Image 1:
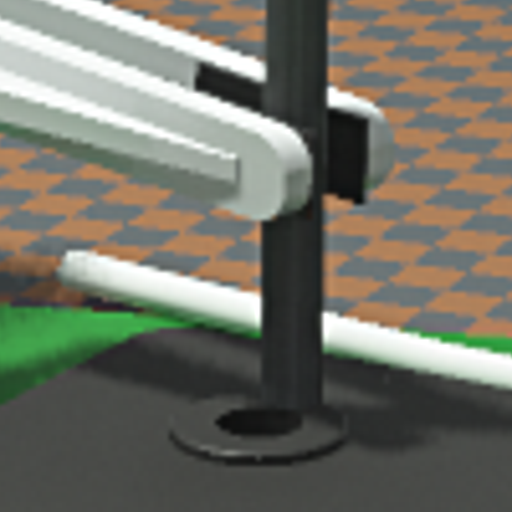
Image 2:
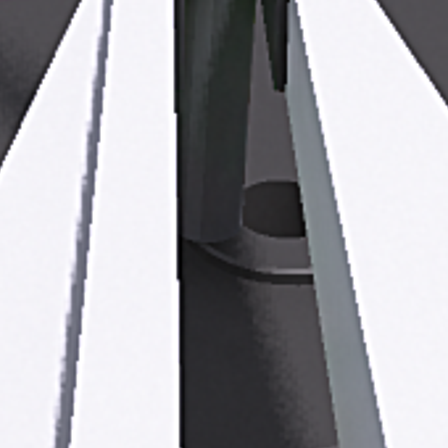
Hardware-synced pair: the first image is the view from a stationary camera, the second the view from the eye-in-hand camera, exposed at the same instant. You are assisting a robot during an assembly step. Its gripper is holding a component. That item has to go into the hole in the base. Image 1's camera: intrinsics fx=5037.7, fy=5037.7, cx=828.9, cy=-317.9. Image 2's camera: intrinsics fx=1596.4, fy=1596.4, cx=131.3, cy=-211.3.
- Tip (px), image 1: (291, 397)
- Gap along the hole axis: 0.3 mm
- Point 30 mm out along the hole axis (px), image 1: (263, 193)
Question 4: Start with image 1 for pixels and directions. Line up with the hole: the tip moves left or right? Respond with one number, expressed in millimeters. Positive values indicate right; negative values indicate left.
-3.9
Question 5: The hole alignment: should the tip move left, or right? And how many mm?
3.9 mm left
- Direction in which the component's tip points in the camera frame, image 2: [-0.04, 0.95, 0.30]
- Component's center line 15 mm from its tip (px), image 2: (211, 95)
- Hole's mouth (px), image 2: (283, 208)
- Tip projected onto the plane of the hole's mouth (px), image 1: (290, 400)
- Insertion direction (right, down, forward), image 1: [-0.04, 0.98, 0.20]
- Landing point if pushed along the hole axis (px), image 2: (204, 223)
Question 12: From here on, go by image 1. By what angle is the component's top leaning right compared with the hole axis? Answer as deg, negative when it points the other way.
0
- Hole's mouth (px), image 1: (259, 422)
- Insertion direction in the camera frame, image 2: [0.00, 0.95, 0.33]
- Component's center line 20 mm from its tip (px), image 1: (293, 249)
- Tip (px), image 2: (204, 221)
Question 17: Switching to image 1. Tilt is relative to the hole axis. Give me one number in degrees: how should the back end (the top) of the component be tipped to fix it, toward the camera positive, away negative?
-3°
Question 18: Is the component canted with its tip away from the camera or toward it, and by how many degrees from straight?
Tip away from the camera, 3°
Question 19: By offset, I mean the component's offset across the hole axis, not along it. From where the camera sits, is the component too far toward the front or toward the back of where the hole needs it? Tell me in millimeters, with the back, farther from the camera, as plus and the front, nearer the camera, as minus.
+8.2 mm
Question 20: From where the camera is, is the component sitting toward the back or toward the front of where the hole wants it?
back
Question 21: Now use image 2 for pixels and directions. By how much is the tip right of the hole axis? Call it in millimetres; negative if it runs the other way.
-8.4
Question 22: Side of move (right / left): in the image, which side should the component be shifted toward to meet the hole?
Right
